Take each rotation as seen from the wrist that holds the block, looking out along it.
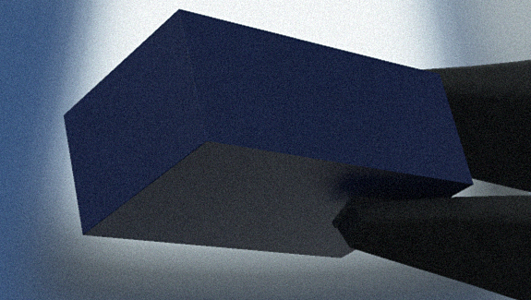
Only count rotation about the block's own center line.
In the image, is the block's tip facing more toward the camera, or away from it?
toward
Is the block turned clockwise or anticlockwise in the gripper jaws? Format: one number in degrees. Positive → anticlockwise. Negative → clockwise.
20
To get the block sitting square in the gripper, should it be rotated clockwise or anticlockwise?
clockwise
